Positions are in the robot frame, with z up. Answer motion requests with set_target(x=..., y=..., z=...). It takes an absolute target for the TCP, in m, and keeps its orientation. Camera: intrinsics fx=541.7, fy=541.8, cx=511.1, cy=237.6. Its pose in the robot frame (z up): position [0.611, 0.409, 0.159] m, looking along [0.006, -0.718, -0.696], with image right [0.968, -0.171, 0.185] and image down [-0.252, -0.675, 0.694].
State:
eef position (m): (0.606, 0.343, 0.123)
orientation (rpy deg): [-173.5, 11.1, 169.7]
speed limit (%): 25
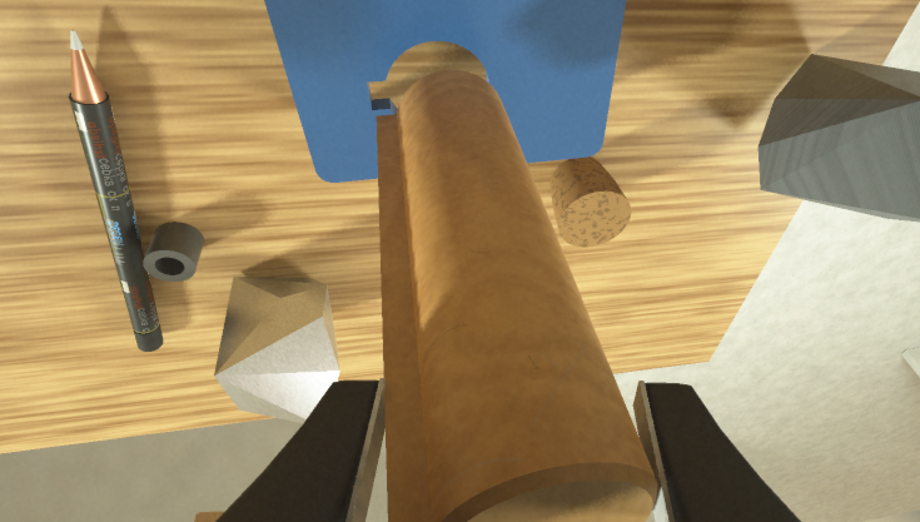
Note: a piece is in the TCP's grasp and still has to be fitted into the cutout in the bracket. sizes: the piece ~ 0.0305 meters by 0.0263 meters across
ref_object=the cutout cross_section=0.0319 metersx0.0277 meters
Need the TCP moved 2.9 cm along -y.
set_target(x=0.606, y=0.314, z=0.123)
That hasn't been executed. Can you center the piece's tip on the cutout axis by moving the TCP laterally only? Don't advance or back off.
set_target(x=0.604, y=0.342, z=0.123)
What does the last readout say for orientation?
[-173.5, 11.1, 169.7]
